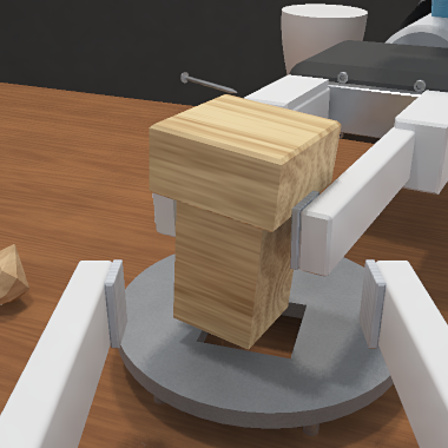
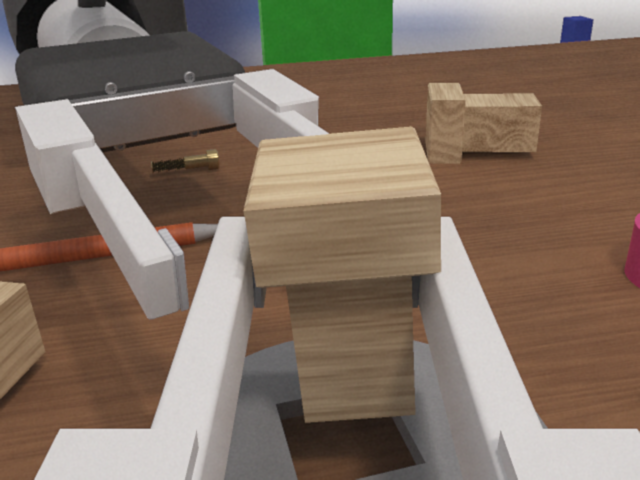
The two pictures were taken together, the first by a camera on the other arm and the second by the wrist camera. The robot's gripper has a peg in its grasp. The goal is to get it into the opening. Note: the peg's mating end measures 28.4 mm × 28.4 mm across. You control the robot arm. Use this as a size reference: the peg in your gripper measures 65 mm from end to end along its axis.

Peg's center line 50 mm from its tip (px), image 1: (244, 173)
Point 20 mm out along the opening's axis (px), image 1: (256, 274)
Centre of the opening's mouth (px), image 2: (346, 431)

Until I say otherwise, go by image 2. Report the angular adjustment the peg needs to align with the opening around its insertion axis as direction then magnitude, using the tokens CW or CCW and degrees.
CCW 15

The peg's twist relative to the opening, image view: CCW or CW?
CW

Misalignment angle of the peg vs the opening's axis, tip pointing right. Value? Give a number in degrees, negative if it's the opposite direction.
+3

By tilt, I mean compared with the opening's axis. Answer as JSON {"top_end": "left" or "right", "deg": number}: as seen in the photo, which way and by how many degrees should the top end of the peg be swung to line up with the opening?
{"top_end": "right", "deg": 3}
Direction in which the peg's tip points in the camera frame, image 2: [0.09, 0.87, 0.48]
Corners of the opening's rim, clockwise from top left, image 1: (222, 291), (306, 305), (290, 358), (196, 341)

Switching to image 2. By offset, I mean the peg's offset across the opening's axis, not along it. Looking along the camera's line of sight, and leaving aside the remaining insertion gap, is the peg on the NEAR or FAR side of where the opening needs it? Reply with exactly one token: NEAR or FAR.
FAR

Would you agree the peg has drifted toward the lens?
No
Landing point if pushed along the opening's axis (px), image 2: (357, 406)
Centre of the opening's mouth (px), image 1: (254, 322)
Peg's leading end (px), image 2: (357, 381)
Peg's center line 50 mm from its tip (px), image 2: (343, 221)
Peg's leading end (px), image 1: (231, 312)
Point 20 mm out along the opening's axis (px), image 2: (344, 373)

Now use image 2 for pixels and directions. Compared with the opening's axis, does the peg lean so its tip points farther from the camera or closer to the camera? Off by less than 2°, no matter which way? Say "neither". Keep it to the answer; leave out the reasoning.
neither

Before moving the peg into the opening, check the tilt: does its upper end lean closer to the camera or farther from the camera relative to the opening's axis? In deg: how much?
Closer, 1°

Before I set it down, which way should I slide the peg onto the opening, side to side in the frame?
Left

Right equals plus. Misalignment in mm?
3 mm
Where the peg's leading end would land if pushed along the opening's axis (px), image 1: (231, 333)

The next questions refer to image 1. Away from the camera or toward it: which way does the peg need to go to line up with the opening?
away

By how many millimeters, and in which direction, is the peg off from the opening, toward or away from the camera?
7 mm toward the camera
